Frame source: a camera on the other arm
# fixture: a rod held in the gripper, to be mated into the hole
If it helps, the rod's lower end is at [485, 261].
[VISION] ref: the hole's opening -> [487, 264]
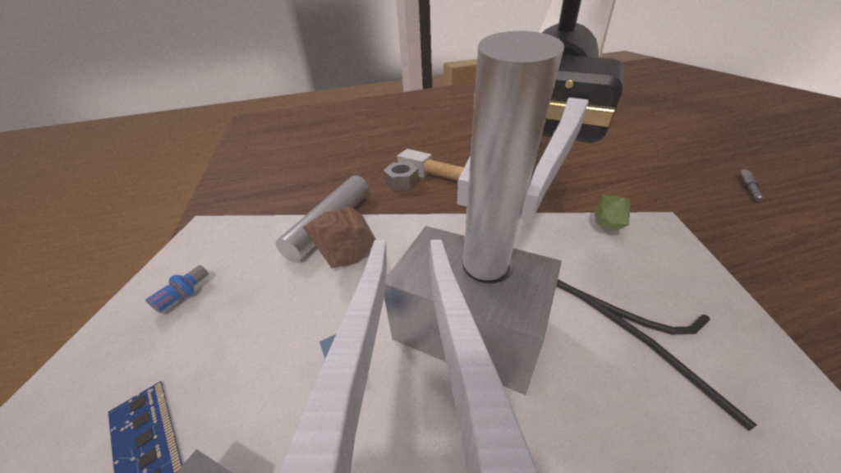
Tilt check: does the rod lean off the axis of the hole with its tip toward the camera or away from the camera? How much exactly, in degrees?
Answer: away, 10 degrees
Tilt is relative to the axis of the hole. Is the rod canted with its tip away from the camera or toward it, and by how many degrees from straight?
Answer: Tip away from the camera, 10°
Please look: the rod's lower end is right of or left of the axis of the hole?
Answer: left
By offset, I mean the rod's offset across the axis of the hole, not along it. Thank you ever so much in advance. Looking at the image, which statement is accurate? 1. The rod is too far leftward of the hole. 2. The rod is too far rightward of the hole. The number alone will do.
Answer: 1
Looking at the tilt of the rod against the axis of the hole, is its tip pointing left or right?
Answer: left
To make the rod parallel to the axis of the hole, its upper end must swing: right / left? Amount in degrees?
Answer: left, 2 degrees
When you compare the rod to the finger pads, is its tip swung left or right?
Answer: left
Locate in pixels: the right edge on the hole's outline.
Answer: [510, 267]
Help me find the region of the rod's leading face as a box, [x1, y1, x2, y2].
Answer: [463, 243, 508, 280]
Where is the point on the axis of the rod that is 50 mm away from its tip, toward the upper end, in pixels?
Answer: [494, 204]
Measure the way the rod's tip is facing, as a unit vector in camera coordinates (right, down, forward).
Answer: [0.06, 0.65, 0.76]
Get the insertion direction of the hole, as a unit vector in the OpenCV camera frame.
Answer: [0.05, 0.77, 0.63]
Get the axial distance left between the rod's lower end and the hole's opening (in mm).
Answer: 4.7 mm
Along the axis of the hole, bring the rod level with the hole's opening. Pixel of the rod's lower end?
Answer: [485, 266]
